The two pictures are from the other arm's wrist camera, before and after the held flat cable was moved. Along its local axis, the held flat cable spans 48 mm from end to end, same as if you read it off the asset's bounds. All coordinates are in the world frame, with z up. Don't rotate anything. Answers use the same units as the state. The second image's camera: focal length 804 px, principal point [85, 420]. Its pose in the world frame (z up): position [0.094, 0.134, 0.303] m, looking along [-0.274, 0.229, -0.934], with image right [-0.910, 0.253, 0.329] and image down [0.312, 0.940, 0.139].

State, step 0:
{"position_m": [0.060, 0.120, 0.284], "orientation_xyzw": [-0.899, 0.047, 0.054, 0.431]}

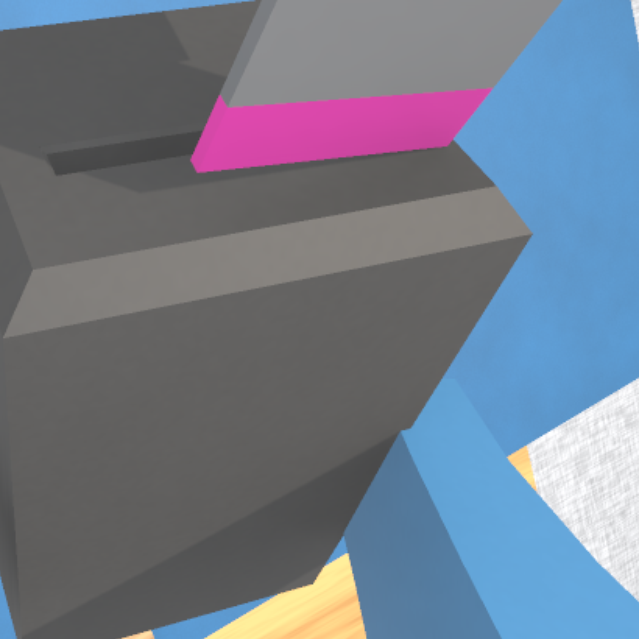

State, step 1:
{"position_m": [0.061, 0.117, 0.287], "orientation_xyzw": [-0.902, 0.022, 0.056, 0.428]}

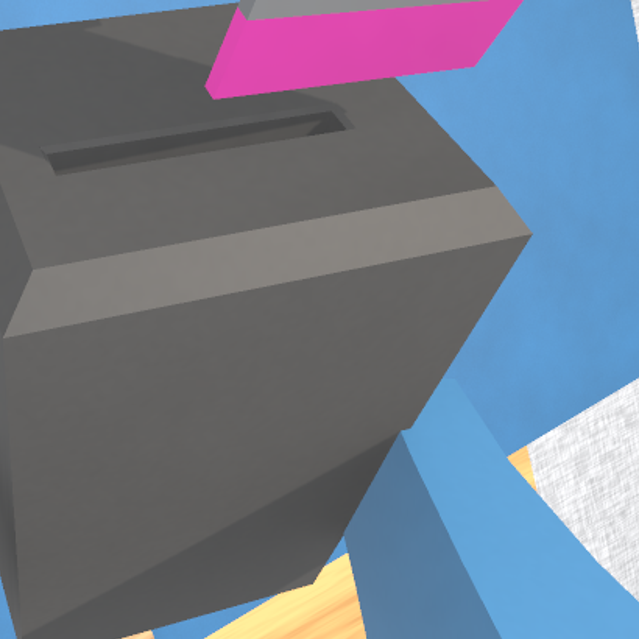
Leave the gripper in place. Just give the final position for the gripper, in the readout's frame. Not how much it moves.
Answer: [0.061, 0.117, 0.287]
